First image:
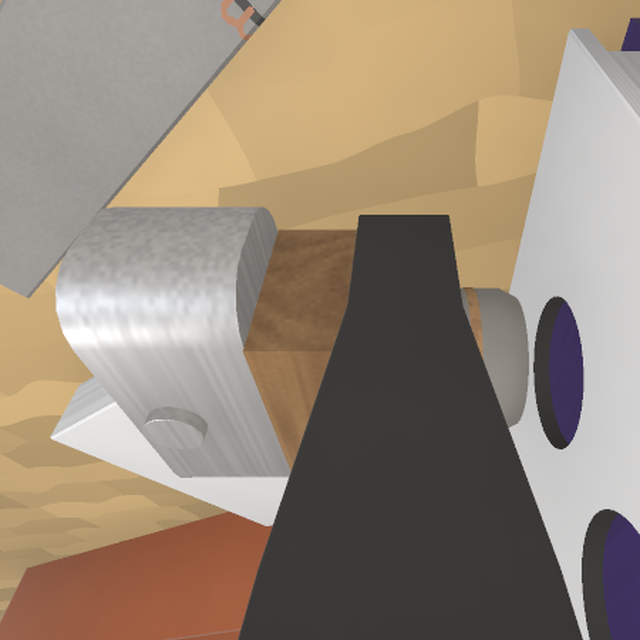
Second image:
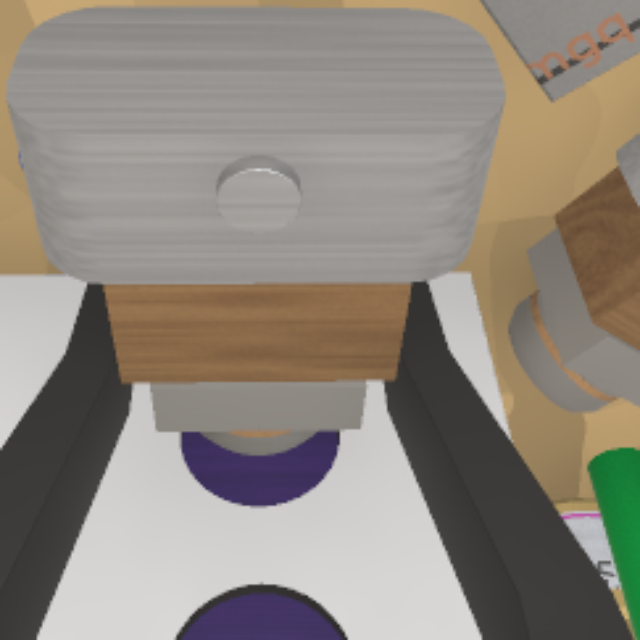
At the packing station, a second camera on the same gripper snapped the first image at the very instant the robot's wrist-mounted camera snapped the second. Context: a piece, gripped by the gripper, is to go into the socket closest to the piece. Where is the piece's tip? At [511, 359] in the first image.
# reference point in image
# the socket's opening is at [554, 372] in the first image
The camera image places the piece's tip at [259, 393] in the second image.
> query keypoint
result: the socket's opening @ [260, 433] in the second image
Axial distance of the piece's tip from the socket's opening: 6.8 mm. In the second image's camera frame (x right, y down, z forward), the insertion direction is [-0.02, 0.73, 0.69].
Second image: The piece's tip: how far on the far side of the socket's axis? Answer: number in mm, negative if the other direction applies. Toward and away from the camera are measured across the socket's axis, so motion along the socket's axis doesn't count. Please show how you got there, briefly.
The second image: tip at [259, 393], socket at [260, 433]
The first image: tip at [511, 359], socket at [554, 372]
Let g be the gap along the axis, d the offset away from the second image's camera, and s the offset to the right in the second image
s ≈ -0.1 mm
In the second image it looks 6.0 mm out along the axis: 0.54 g + 0.84 d = 6.0
In the first image it looks 7.0 mm out along the axis: 0.95 g + 0.19 d - 0.24 s = 7.0
Solving: g = 6.8 mm, d = 2.8 mm
Answer: 2.8

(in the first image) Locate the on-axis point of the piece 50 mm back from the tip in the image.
[223, 360]

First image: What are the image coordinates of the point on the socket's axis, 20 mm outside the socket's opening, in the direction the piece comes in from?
[436, 372]

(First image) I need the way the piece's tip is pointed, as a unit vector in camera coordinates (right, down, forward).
[1.00, 0.00, 0.00]

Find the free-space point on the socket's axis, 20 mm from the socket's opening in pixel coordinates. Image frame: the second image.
[260, 355]

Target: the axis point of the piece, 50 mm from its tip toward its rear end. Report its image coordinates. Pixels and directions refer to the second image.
[258, 143]

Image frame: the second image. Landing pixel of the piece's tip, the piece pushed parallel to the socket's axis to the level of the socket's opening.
[259, 418]

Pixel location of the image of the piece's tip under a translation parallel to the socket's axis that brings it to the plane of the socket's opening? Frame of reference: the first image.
[551, 359]

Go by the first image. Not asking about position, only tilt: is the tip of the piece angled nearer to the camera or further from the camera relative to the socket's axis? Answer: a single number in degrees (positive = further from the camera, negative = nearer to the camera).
0
